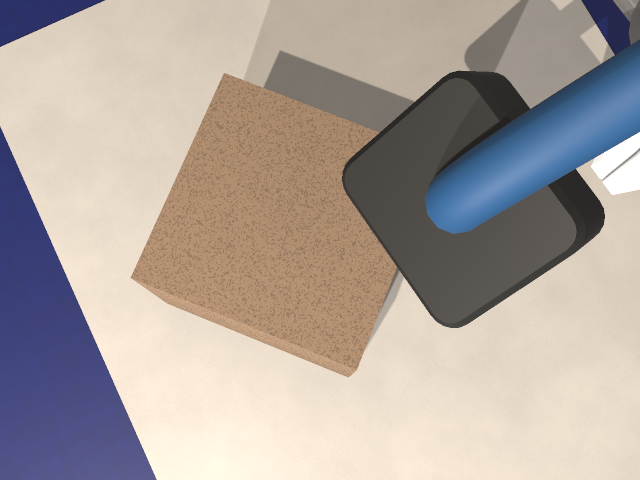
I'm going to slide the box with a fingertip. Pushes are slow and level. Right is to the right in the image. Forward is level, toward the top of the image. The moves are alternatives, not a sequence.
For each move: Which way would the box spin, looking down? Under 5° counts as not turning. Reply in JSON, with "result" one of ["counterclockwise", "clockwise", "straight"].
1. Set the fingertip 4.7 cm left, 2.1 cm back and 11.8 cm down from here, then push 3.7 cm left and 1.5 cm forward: {"result": "straight"}
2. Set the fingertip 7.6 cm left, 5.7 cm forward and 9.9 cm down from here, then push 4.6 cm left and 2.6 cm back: {"result": "counterclockwise"}
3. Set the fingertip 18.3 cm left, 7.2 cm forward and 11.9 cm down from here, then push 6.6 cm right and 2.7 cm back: {"result": "clockwise"}
